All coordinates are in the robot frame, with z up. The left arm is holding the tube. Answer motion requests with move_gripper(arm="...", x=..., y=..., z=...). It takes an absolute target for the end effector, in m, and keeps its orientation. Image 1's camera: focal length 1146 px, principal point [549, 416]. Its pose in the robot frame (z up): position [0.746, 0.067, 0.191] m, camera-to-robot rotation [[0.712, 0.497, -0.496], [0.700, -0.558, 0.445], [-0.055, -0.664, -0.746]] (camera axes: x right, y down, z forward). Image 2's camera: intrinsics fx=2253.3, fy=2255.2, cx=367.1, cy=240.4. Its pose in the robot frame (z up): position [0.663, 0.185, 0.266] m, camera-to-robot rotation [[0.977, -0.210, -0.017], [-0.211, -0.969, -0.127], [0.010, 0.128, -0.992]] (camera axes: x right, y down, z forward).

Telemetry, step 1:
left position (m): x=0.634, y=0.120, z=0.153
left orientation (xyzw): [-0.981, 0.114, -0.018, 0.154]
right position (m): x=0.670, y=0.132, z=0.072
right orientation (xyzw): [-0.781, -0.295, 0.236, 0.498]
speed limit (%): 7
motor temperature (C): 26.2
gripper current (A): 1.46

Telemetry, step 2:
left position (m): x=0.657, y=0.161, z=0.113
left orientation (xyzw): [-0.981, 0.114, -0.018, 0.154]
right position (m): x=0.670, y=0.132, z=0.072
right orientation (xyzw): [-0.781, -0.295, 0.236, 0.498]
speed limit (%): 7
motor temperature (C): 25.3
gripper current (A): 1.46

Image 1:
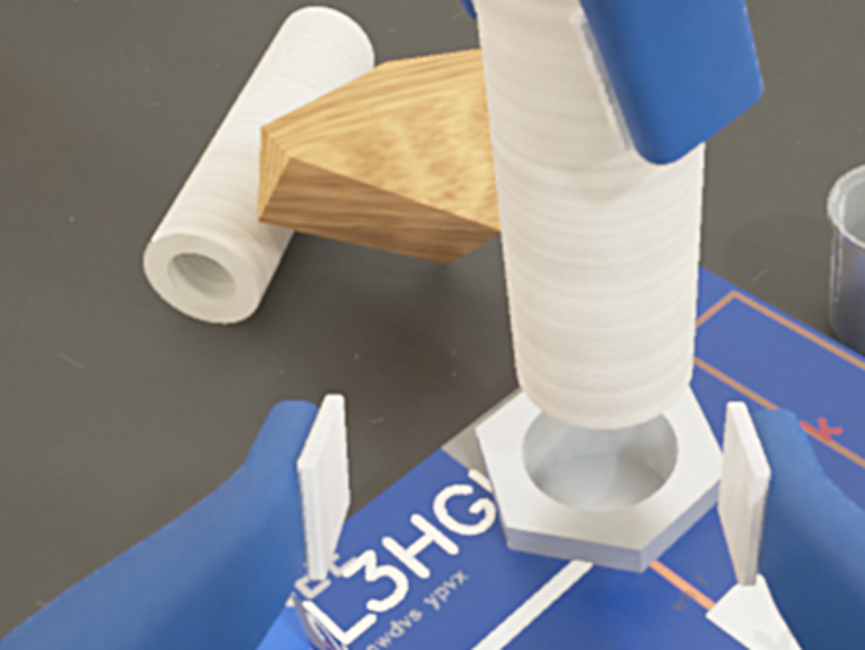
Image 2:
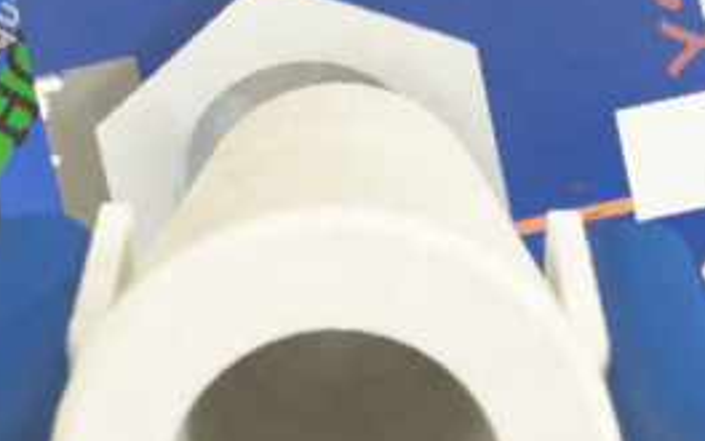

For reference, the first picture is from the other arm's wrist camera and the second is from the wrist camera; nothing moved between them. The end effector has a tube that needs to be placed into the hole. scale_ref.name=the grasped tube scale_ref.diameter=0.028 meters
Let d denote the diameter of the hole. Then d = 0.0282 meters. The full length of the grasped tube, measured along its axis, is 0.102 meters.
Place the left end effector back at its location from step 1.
move_gripper(arm="left", x=0.634, y=0.120, z=0.153)
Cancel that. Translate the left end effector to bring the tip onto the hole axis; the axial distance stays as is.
move_gripper(arm="left", x=0.654, y=0.162, z=0.113)
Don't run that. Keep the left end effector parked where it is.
move_gripper(arm="left", x=0.657, y=0.161, z=0.113)
